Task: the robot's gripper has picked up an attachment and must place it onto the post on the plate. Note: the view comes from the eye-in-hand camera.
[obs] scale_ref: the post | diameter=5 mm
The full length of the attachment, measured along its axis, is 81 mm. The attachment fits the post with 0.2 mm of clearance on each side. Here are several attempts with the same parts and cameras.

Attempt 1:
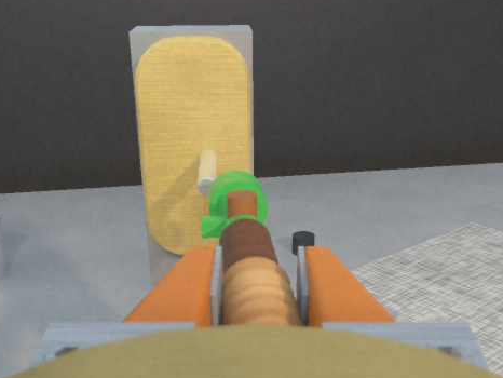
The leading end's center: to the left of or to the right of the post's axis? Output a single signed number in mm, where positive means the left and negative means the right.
-7.2

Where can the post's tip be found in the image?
[207, 187]

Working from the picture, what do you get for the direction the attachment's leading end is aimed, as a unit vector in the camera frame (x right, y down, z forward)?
[-0.10, -0.43, 0.90]

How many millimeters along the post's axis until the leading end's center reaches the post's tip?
9.4 mm

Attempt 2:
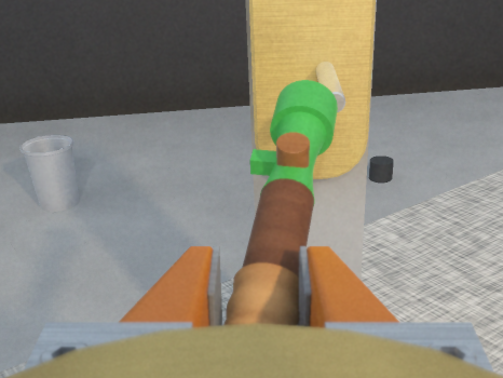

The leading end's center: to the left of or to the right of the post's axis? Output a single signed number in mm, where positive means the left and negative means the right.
6.3

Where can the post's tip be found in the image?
[335, 102]

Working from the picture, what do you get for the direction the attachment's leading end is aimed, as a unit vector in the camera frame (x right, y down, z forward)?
[0.17, -0.76, 0.63]

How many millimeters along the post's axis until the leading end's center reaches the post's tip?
6.6 mm

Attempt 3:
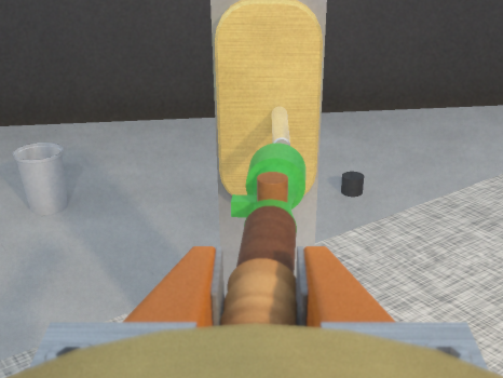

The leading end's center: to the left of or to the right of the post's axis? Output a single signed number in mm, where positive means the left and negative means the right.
1.4

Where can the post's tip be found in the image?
[281, 146]

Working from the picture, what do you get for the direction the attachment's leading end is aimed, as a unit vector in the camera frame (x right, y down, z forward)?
[0.07, -0.54, 0.84]

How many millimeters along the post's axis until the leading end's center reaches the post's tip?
27.5 mm

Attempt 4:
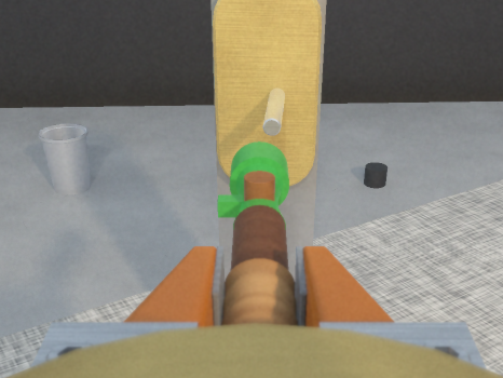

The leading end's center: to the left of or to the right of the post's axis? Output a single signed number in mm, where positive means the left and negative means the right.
1.3

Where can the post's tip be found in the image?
[271, 127]

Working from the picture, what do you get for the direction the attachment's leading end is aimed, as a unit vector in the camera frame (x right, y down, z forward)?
[0.00, -0.54, 0.84]

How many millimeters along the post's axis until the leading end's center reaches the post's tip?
28.8 mm

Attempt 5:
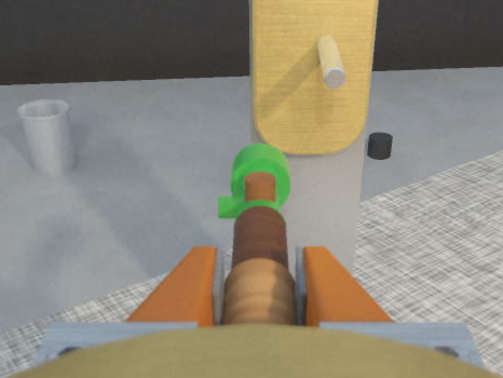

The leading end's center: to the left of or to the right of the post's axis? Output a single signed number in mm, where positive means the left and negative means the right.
19.5

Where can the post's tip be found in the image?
[335, 78]

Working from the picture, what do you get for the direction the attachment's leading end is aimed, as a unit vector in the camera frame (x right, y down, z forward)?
[0.00, -0.54, 0.84]

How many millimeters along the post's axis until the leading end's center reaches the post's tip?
7.2 mm

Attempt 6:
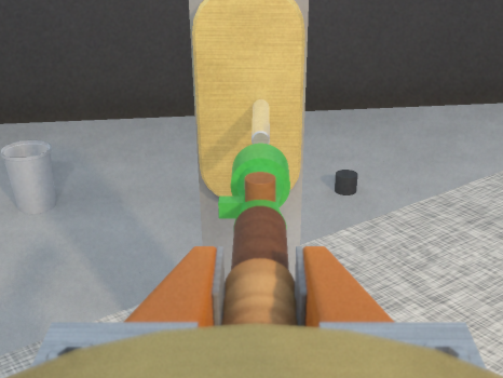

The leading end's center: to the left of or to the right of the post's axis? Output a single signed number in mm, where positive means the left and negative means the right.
0.0

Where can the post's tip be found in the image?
[260, 140]

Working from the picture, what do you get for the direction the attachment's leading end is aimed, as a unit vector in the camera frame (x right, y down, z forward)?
[0.00, -0.54, 0.84]

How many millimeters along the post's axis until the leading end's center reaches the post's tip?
20.5 mm

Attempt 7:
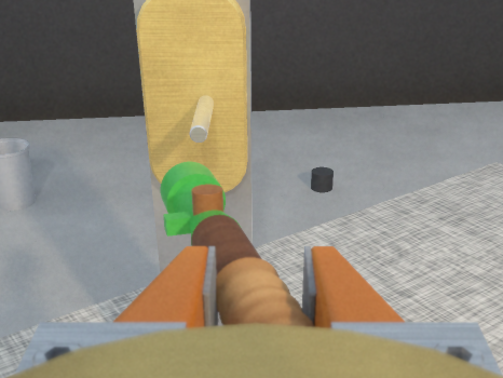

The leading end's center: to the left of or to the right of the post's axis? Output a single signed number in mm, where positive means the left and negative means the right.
-0.7

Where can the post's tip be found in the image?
[198, 134]

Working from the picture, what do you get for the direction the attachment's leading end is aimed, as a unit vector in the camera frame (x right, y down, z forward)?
[-0.28, -0.46, 0.84]

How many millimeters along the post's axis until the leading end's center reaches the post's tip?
30.2 mm

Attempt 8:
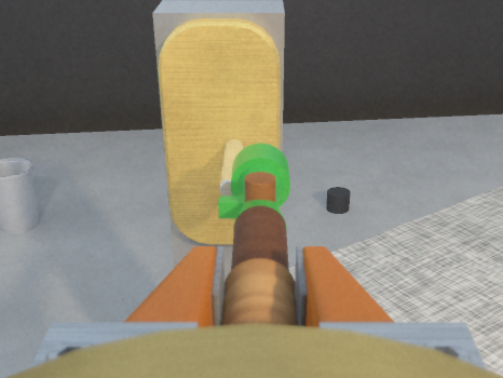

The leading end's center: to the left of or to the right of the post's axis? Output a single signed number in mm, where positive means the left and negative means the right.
-7.2

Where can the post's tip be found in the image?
[229, 189]

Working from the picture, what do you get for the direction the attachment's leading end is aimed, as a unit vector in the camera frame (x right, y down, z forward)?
[0.00, -0.54, 0.84]

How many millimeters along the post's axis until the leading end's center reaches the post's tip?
0.1 mm
